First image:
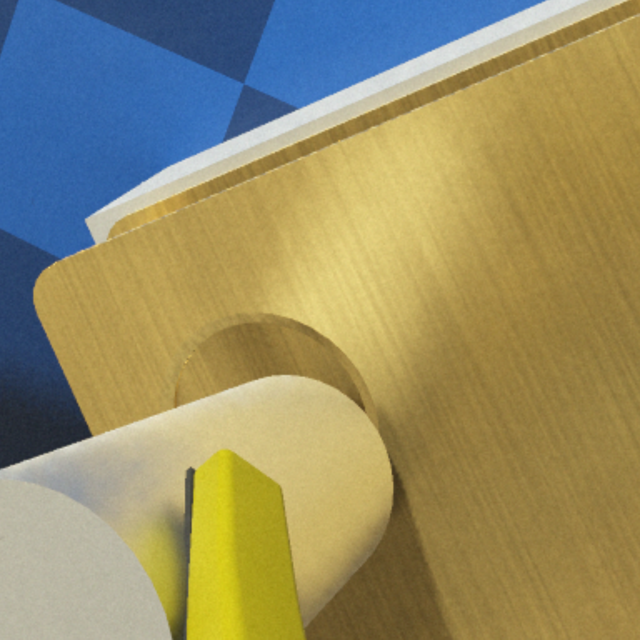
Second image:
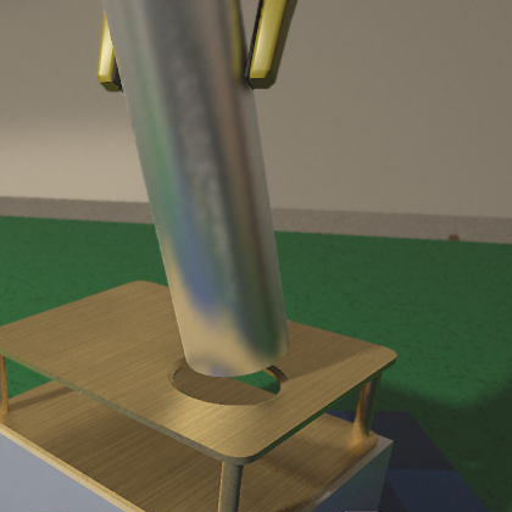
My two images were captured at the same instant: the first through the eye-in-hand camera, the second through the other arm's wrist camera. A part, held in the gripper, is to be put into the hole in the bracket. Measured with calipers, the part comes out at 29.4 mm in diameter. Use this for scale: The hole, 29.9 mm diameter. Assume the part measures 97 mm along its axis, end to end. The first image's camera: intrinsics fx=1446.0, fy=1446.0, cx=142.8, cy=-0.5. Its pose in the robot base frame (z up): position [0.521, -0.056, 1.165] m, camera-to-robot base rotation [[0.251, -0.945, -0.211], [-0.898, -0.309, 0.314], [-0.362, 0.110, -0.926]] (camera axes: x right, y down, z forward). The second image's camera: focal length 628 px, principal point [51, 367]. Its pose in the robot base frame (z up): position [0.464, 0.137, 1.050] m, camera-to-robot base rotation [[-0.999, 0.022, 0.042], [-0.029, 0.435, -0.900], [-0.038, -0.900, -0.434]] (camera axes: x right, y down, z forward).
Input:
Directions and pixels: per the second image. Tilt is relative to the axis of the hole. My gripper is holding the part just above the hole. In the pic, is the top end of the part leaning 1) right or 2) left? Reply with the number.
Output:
2

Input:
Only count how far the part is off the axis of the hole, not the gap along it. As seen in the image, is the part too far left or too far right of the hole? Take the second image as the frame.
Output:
Too far right

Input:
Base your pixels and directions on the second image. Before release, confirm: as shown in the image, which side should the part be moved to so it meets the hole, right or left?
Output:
Left

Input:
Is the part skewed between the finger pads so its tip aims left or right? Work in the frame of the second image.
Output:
Right

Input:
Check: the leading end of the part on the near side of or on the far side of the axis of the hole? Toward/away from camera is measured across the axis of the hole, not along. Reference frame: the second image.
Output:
Far side

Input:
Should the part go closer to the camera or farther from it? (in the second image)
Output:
Closer

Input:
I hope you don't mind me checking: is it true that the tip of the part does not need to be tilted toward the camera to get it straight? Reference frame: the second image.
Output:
No

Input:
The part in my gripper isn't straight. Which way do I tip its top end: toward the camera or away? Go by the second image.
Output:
Away from the camera.
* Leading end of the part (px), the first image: [290, 480]
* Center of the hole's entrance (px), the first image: [266, 423]
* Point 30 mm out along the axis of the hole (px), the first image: [200, 512]
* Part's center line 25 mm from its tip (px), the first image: [243, 511]
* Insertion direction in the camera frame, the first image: [0.36, -0.11, 0.93]
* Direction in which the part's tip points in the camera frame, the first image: [0.33, 0.15, 0.93]
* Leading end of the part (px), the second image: [236, 349]
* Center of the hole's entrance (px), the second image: [226, 376]
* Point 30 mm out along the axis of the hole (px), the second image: [235, 276]
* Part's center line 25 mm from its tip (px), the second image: [221, 271]
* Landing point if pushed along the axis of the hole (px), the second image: [234, 366]
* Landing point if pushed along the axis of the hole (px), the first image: [300, 464]
